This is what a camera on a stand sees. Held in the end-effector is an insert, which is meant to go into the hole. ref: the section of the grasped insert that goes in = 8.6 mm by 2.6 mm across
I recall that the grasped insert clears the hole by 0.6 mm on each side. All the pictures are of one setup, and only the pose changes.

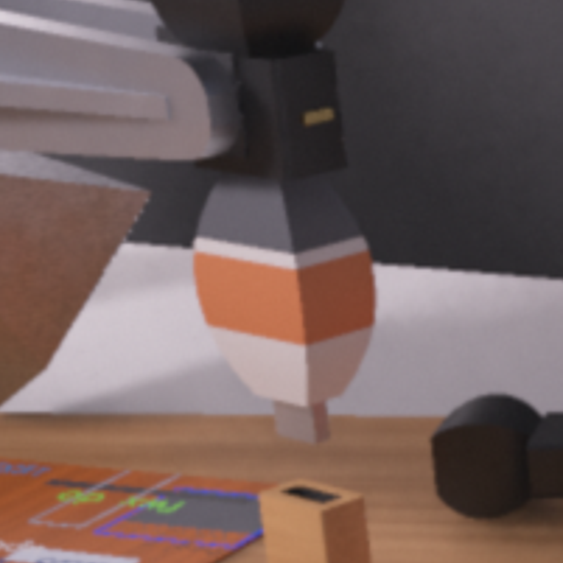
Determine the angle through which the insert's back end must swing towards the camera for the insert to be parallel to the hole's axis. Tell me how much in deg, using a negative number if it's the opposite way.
0
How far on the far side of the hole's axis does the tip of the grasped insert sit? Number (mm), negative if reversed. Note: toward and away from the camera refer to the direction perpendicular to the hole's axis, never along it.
0.0
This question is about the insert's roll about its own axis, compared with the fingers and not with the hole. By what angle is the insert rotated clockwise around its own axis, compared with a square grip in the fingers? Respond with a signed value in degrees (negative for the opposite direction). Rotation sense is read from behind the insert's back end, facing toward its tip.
0
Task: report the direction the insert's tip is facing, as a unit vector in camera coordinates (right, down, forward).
[0.05, 0.93, 0.37]

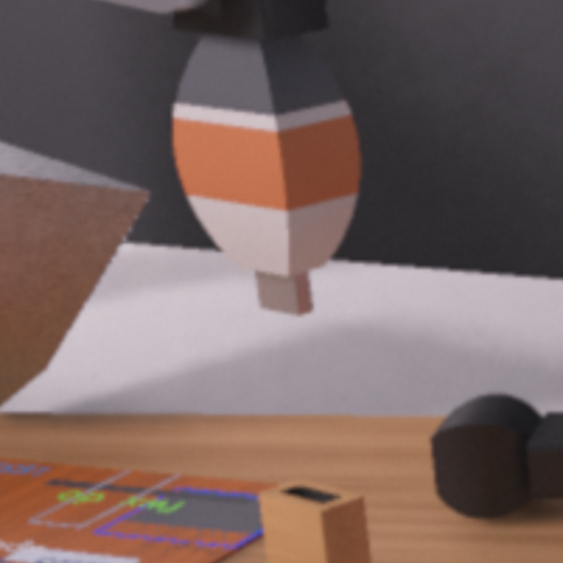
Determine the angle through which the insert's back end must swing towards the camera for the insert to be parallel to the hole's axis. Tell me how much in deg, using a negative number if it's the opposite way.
0
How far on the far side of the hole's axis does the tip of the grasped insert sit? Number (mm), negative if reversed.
+0.2
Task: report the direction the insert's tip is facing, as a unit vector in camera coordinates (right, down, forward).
[0.05, 0.93, 0.37]

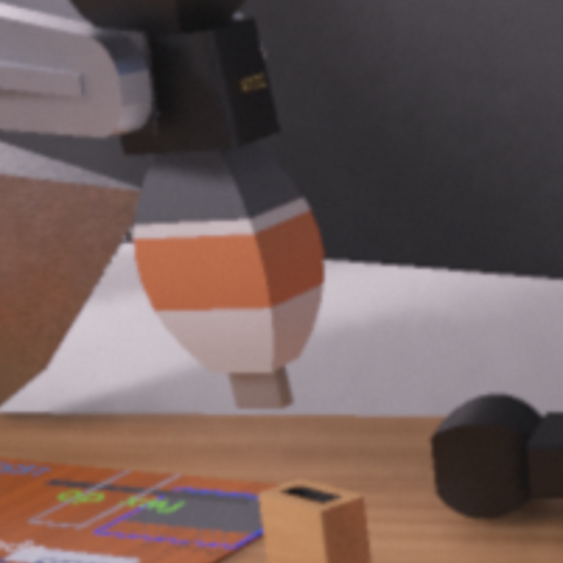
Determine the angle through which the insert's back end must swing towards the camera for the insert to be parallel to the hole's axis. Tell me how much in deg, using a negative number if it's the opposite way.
+2
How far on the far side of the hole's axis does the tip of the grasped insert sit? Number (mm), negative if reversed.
+10.6
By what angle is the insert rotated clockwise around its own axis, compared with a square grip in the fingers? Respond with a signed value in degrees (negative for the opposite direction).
-13
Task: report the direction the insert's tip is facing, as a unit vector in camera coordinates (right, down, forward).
[0.15, 0.92, 0.36]

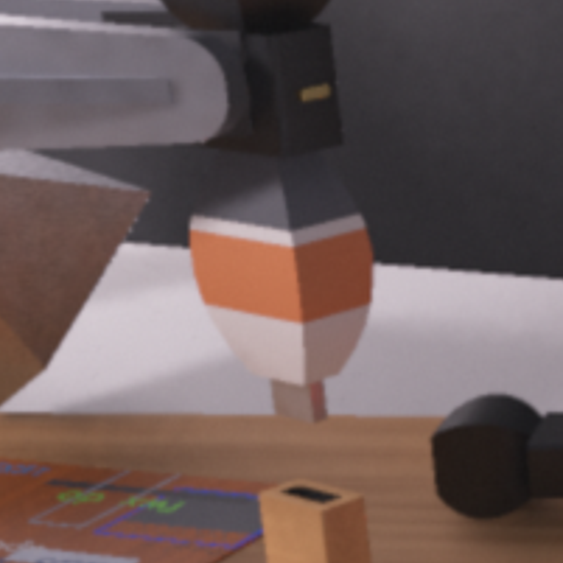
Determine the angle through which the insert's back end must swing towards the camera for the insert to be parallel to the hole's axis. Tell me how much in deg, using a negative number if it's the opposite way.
0
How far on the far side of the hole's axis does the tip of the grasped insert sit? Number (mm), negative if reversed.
0.0
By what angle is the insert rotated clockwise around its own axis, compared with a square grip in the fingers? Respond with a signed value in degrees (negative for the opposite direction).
+20
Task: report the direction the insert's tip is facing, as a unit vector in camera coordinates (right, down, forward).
[0.05, 0.93, 0.37]

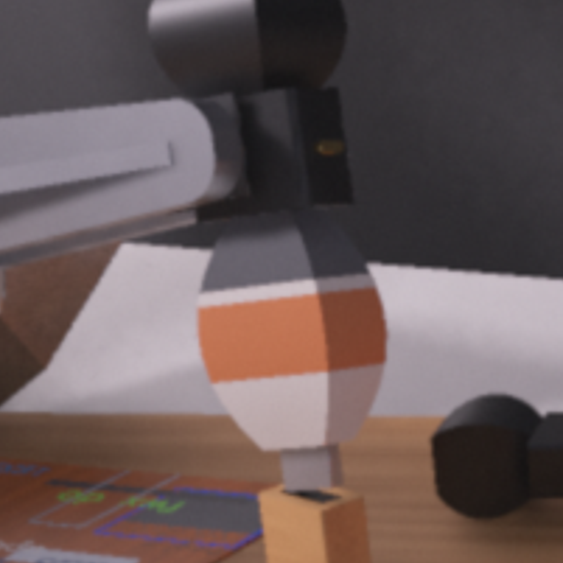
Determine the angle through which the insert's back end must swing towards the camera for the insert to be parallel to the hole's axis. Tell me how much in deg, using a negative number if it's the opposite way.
+14
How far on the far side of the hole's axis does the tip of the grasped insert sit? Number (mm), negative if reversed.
-4.7
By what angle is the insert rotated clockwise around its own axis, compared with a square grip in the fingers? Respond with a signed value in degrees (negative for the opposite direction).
-6
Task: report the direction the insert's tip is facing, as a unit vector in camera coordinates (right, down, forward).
[0.11, 0.98, 0.15]

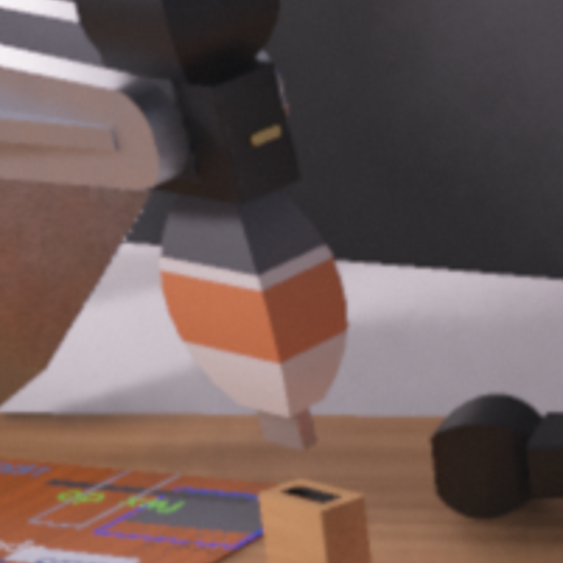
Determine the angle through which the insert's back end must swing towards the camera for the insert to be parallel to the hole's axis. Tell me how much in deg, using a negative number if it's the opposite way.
-6
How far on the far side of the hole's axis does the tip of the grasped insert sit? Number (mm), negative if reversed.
-0.2
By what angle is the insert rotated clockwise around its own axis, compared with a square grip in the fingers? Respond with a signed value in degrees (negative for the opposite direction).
0
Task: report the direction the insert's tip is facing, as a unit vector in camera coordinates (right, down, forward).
[0.14, 0.87, 0.48]

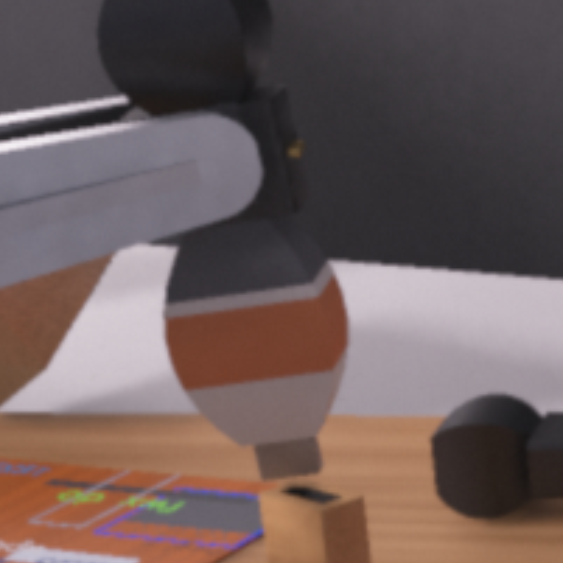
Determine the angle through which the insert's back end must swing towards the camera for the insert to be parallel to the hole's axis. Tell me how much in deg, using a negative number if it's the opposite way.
0
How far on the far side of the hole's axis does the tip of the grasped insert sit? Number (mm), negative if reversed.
+4.9
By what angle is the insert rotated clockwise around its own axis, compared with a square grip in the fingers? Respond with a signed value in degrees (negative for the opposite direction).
+27
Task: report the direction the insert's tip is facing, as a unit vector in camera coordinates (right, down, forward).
[0.15, 0.91, 0.39]

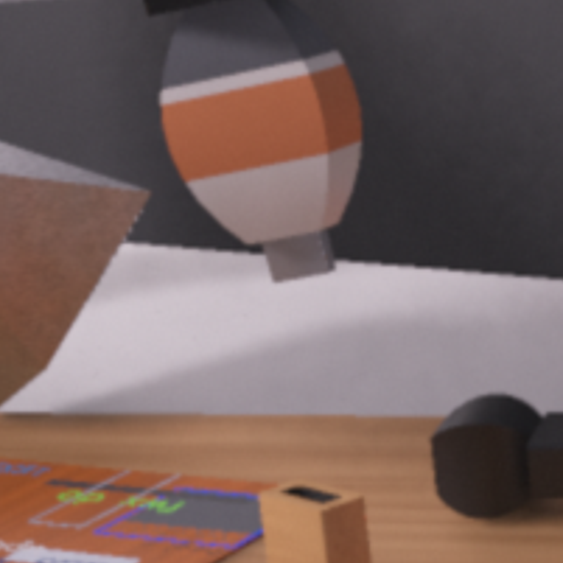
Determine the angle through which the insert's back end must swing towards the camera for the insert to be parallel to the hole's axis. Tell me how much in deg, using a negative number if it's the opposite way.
+7
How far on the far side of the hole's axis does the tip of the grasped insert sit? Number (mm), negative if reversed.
+2.1
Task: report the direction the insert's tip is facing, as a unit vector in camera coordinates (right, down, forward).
[0.21, 0.94, 0.27]
